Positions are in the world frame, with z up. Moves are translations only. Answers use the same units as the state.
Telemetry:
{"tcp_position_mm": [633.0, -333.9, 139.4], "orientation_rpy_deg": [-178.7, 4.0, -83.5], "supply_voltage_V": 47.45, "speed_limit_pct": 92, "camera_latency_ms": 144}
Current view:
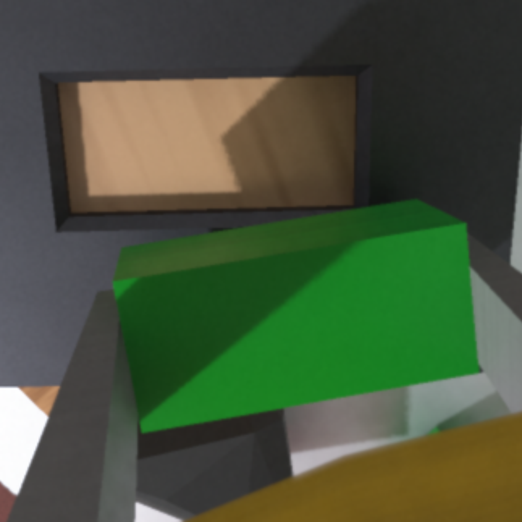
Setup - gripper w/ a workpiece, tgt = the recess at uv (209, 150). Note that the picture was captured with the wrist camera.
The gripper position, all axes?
[633.0, -333.9, 139.4]
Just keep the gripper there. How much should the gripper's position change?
[0.0, 0.0, 0.0]
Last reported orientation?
[-178.7, 4.0, -83.5]
